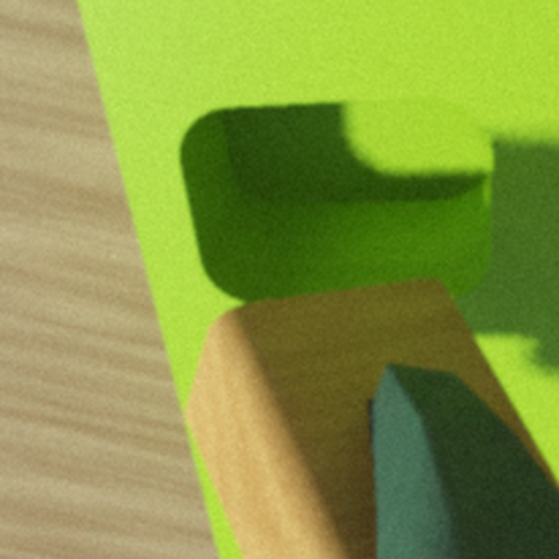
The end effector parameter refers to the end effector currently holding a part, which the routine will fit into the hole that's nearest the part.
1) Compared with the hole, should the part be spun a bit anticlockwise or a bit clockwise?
anticlockwise
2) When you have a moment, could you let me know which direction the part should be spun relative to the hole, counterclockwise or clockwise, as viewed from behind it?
Counterclockwise
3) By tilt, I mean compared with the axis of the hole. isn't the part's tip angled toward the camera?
yes
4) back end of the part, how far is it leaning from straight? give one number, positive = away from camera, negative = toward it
+11°
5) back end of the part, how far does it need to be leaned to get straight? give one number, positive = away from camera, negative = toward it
-11°
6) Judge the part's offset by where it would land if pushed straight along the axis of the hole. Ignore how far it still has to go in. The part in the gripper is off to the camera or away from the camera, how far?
Away from the camera, 7 mm.
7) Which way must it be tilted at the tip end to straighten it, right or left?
right
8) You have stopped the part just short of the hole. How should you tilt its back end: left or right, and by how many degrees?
Left, 30°
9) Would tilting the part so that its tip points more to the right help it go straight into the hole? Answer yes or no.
yes
